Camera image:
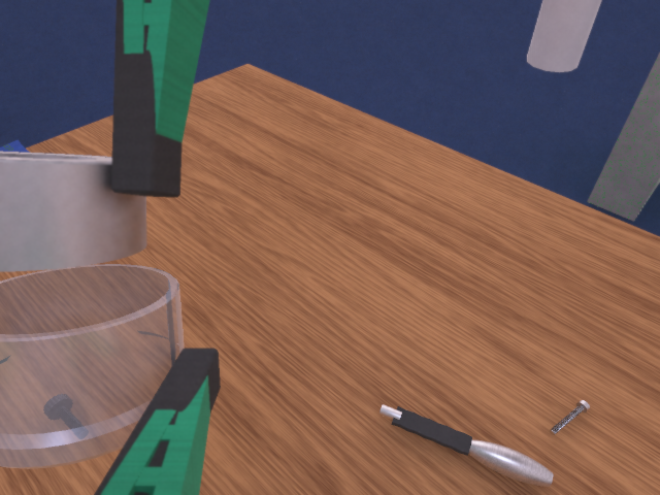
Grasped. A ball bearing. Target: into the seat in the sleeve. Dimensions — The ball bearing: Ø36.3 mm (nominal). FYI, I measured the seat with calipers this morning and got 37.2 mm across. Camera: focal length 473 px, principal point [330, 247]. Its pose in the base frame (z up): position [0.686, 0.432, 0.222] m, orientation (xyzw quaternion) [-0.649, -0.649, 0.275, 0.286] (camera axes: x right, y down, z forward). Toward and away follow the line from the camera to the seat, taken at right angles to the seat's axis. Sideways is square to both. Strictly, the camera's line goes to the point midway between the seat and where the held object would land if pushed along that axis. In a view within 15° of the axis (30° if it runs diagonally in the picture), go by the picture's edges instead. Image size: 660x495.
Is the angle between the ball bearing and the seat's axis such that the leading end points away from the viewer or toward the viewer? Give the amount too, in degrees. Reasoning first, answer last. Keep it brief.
If it were straight, the ball bearing would be seen about 77° from end-on
It's seen about 79° from end-on
Its rear end leans 79 - 77 = 2° away from the viewer, so its leading end points toward the viewer
Answer: Toward, 2°
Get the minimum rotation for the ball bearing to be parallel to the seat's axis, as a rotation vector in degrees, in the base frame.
[3, 3, 1]
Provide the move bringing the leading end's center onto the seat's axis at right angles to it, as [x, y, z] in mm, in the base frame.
[-4.1, 1.8, -2.2]
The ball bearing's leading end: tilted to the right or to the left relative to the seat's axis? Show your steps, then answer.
Leading end at [40, 246]
10 mm back along its center line: [36, 191]
If it were straight, that would be at [31, 191]
The difference has a component of 4.8 px to the right
At about 6.62 px/mm, that's 4.8 / 6.62 = 0.7 mm
Its rear end leans asin(0.7 / 10) = 4° that way, so its leading end points to the left
Answer: Left
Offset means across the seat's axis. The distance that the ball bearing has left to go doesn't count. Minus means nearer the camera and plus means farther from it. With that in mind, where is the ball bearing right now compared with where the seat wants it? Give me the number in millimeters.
-3.1 mm
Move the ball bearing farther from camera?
Yes
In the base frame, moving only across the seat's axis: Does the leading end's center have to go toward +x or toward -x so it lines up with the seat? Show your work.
Move to the right ≈ 3.9 mm, along [-0.45, 0.86, -0.24]
Move away from the viewer ≈ 3.1 mm, along [-0.76, -0.51, -0.41]
x: 3.9 × -0.45 + 3.1 × -0.76 = -4.1 mm
Answer: -x
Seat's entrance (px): [71, 293]
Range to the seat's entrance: 10.7 cm
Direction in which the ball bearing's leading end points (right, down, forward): [-0.06, 0.98, 0.20]
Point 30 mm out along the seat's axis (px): [49, 137]
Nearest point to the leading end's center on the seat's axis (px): [63, 239]
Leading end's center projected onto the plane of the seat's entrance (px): [48, 302]
